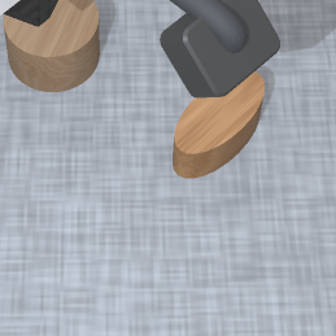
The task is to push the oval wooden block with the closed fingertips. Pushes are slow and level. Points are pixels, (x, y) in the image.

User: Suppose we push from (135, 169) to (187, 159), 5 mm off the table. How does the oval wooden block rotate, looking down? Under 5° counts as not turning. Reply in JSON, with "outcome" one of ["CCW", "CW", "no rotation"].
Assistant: {"outcome": "CCW"}
